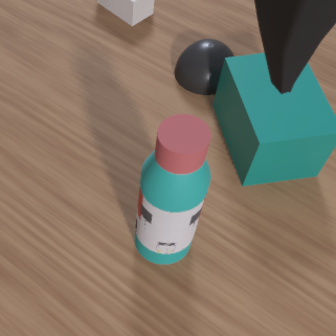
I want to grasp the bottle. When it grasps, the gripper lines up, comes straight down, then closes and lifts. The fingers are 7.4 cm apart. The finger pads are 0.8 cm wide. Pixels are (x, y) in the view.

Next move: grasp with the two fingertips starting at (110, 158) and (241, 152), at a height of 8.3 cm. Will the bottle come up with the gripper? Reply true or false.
true
